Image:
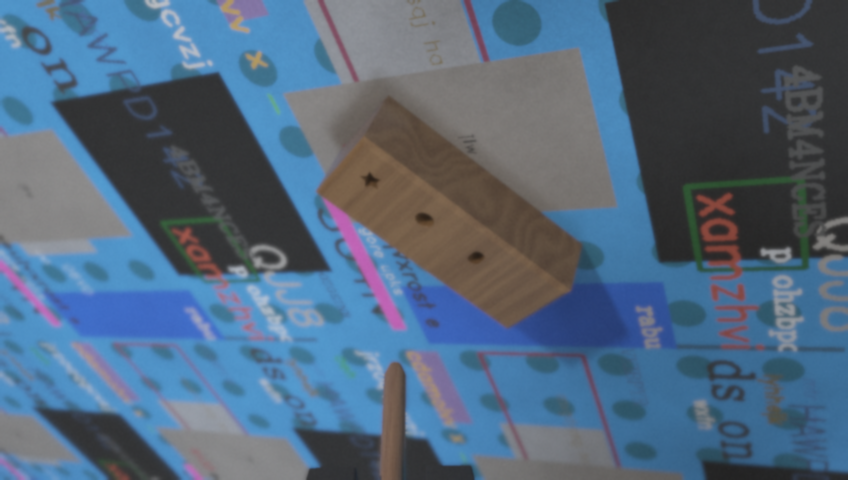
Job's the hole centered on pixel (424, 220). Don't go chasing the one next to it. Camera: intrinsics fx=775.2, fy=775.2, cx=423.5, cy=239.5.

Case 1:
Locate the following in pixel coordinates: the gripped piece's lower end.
(395, 365)

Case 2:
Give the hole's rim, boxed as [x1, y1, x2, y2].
[415, 213, 433, 227]

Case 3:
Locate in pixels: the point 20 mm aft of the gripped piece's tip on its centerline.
(393, 454)

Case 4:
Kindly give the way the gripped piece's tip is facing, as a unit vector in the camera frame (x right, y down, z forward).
[-0.01, -0.63, 0.77]

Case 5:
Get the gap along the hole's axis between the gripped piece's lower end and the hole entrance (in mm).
48.9 mm

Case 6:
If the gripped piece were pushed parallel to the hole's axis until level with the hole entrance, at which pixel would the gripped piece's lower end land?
(463, 199)

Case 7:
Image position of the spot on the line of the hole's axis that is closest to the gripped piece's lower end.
(352, 381)

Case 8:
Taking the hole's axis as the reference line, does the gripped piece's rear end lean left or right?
right

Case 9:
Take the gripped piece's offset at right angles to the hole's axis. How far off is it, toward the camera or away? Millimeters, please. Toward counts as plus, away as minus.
+11.6 mm

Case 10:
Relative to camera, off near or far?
Near

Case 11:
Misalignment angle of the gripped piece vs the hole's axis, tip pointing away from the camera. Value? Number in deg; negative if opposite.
11

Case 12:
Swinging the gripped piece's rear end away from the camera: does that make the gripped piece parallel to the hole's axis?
yes

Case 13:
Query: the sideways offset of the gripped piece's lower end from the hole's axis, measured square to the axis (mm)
13.4 mm
